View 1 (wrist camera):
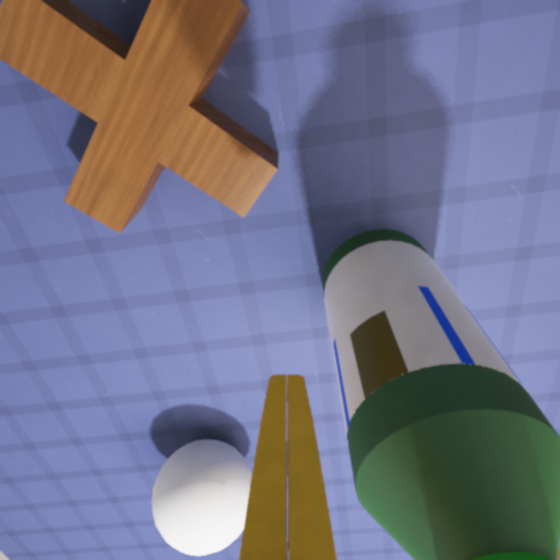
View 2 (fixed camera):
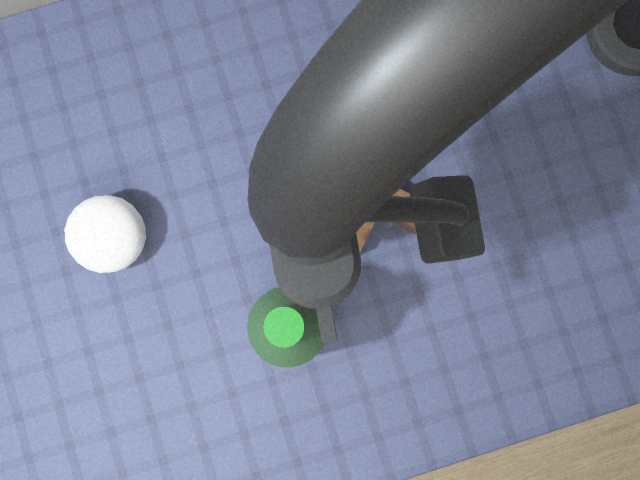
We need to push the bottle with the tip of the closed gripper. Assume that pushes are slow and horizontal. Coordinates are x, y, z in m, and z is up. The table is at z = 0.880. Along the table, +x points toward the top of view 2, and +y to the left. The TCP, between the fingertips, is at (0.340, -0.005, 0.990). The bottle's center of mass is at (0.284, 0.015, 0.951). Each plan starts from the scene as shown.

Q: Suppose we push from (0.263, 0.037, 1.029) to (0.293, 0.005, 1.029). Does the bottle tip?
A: Yes.

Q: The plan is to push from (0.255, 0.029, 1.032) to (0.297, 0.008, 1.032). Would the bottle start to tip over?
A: Yes
